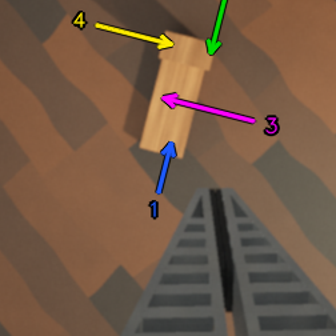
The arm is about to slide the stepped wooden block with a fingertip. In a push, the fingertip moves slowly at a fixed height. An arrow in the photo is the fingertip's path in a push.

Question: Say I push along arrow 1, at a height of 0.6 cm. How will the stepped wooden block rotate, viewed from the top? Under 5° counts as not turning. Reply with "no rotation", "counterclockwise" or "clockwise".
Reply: no rotation
